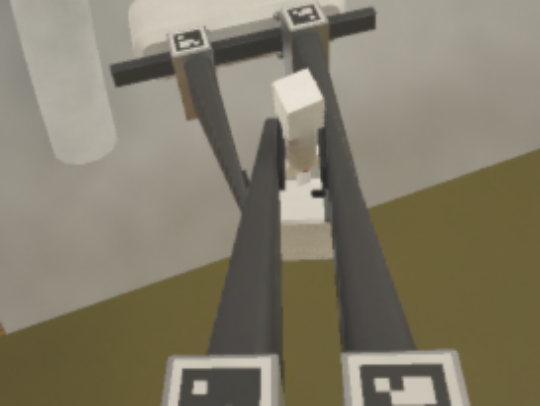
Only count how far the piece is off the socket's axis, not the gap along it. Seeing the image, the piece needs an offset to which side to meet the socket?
The right

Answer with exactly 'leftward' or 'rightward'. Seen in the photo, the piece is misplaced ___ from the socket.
leftward
